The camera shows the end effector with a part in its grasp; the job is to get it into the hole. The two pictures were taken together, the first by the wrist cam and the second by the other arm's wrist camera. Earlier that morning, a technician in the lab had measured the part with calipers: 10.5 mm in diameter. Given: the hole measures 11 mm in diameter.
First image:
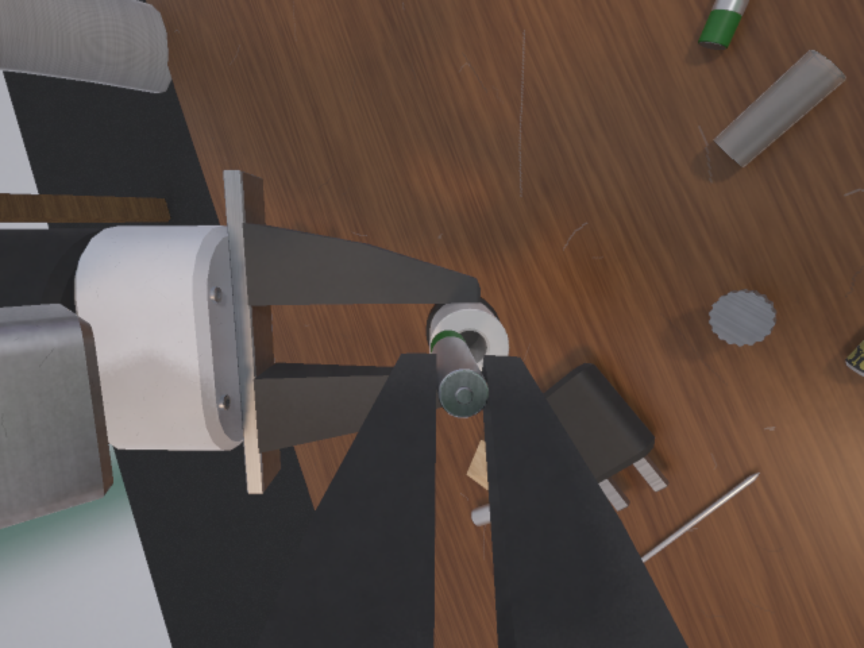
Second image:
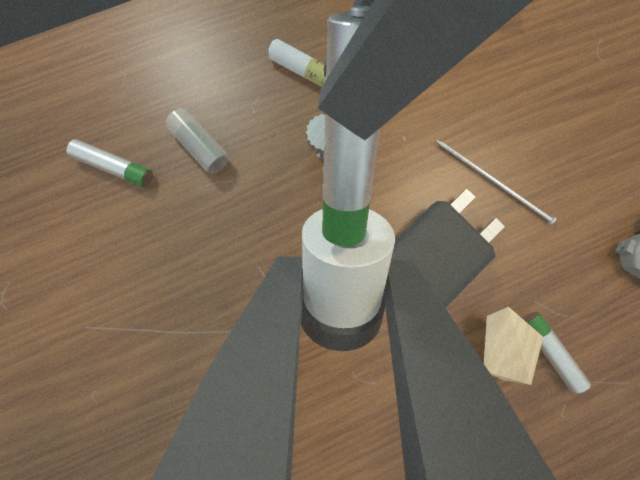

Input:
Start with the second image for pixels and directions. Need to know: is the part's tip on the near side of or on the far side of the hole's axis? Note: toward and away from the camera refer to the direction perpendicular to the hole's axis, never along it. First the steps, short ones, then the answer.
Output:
The second image: tip at (343, 233), hole at (348, 232)
The first image: tip at (448, 346), hole at (469, 348)
Let g be the gap along the axis, d the offset away from the second image's camera, and s the offset to the right in the second image
s ≈ -1.1 mm
In the second image it looks -0.3 mm out along the axis: 0.75 g + 0.66 d + 0.01 s = -0.3
In the first image it looks -5.9 mm across the axis (right is positive): 0.9 d - 0.43 s = -5.9
Solving: g = 5.8 mm, d = -7.1 mm
Final answer: Near side
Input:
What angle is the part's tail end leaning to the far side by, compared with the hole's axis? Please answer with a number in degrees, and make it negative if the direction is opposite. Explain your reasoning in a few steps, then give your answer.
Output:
Tip at (343, 233)
30 mm back along its center line: (353, 106)
If it were straight, that would be at (354, 109)
The difference has a component of 2.5 px to the far side
At about 2.18 px/mm, that's 2.5 / 2.18 = 1.1 mm
Its tail end leans asin(1.1 / 30) = 2° that way, so its tip points to the near side
Final answer: 2
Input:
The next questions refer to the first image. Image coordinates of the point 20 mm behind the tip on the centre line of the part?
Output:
(453, 364)
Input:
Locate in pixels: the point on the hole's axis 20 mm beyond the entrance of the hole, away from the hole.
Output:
(475, 365)
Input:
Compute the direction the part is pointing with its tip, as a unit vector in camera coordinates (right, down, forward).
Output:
[-0.04, -0.17, 0.98]
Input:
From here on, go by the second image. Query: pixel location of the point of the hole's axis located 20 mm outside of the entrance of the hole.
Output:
(354, 165)
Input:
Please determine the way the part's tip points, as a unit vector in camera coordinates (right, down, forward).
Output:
[-0.02, 0.76, 0.65]
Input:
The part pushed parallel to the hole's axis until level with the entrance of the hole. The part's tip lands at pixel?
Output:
(342, 250)
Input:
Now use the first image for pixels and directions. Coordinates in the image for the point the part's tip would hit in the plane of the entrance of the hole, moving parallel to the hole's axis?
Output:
(447, 342)
